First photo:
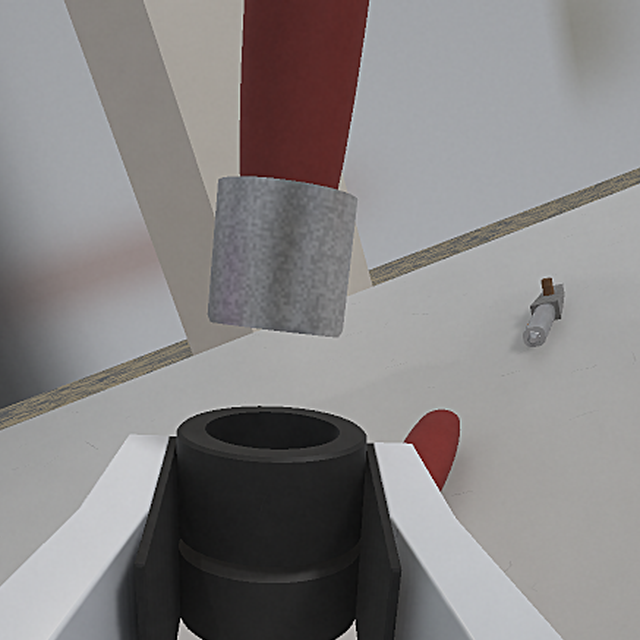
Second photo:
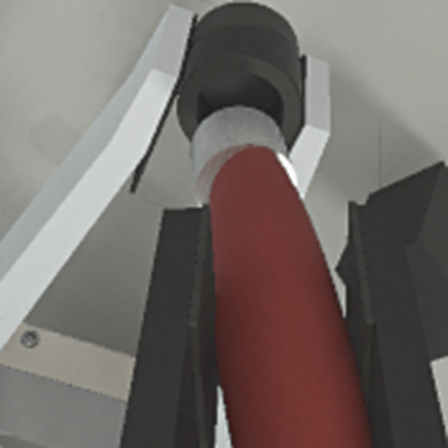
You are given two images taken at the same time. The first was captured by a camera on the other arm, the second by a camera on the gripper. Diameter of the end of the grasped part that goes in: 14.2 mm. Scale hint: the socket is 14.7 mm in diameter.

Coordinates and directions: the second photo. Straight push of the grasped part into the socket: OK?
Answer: No. Swing the grasped part's tail end 7 degrees to the left and 7 degrees away from the viewer, pivoting on its leading end. Then slide it straight in.
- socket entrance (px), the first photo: [272, 429]
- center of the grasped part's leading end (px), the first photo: [274, 329]
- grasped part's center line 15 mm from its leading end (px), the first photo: [289, 178]
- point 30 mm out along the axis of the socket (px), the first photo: [279, 128]
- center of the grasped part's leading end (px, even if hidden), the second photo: [237, 147]
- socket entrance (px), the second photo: [239, 111]
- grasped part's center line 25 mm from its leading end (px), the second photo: [255, 232]
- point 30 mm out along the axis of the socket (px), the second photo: [233, 223]
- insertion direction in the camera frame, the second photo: [0.01, -0.46, 0.89]
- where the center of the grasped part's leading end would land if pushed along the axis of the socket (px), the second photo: [239, 112]
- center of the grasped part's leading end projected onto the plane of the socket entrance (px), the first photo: [272, 429]
